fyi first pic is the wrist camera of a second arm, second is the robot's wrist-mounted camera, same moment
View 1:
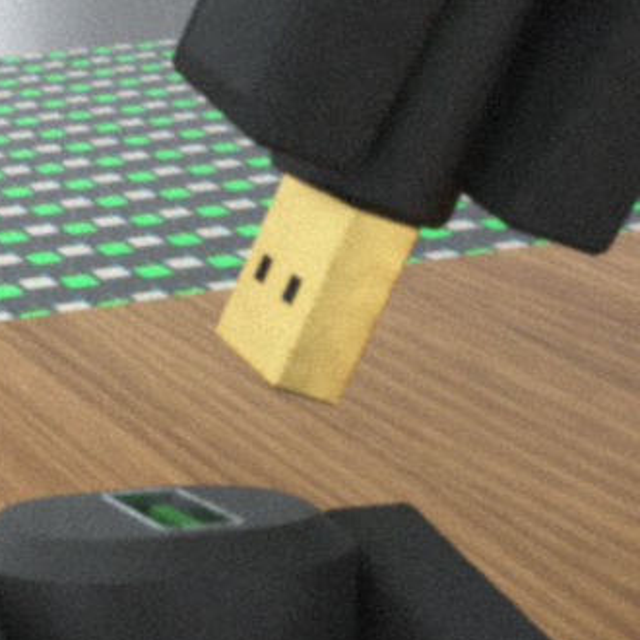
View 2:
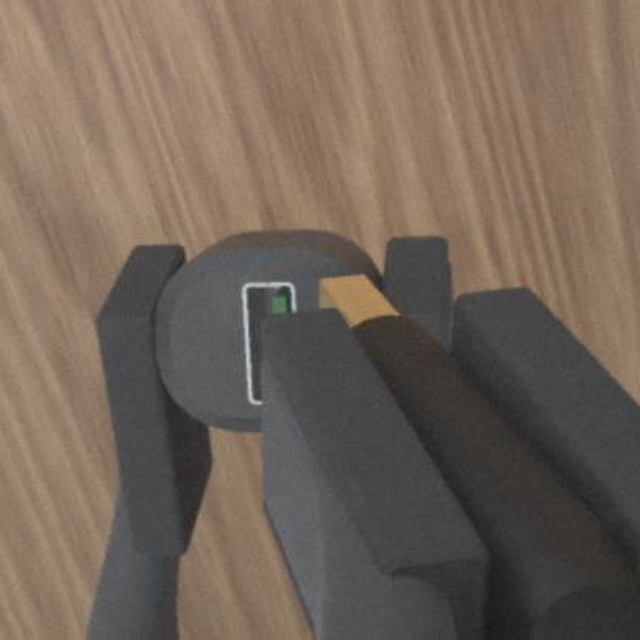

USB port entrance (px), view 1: (168, 508)
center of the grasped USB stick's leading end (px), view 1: (272, 369)
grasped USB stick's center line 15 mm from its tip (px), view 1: (372, 151)
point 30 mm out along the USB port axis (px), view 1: (151, 33)
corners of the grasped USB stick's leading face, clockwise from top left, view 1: (212, 333), (272, 351), (338, 409), (272, 388)
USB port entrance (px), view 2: (271, 343)
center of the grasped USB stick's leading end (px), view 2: (342, 334)
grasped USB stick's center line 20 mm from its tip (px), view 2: (413, 431)
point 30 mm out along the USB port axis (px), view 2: (217, 419)
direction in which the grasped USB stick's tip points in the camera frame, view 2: [-0.07, -0.31, 0.95]
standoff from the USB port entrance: 8.1 mm
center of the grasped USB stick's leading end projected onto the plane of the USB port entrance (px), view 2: (349, 318)
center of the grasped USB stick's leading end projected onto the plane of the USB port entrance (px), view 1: (275, 490)
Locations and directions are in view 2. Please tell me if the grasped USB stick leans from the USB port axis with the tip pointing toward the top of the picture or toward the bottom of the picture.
up
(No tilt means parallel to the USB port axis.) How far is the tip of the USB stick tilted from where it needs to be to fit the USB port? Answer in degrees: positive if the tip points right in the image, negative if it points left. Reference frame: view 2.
-22°
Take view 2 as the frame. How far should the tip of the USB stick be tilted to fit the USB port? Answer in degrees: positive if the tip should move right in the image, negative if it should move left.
+22°
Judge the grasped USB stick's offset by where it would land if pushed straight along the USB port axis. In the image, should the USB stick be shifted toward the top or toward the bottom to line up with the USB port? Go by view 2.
Toward the bottom
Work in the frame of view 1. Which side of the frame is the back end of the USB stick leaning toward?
Right
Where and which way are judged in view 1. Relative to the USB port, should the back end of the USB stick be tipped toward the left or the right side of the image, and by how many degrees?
Toward the left side, 24 degrees
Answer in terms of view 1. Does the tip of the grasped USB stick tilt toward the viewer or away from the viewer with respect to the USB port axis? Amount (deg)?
5° away
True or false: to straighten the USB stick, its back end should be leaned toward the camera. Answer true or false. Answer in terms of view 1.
false
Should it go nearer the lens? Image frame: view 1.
Yes
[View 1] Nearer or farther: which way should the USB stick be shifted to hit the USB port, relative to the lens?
Nearer
